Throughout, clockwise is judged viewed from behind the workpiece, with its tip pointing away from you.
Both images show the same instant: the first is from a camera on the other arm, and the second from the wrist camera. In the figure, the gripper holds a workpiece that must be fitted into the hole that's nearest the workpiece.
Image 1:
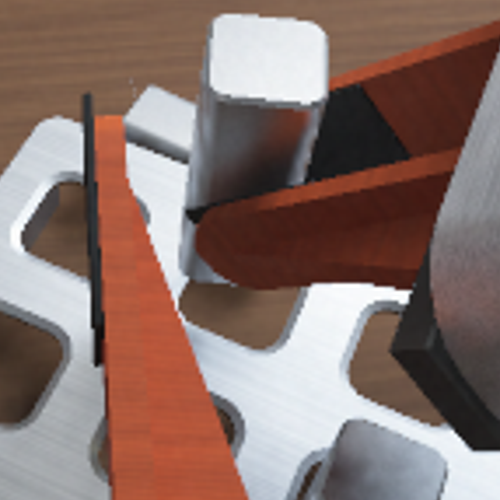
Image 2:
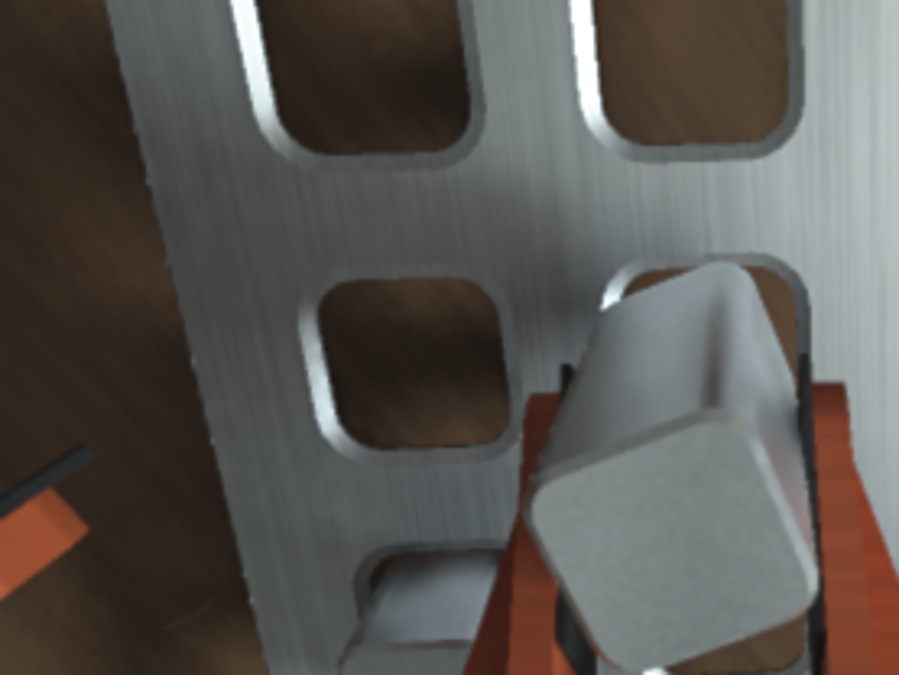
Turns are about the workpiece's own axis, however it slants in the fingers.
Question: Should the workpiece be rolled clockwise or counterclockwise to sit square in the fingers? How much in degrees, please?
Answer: 19.7° clockwise
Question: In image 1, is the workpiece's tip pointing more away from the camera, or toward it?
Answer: away
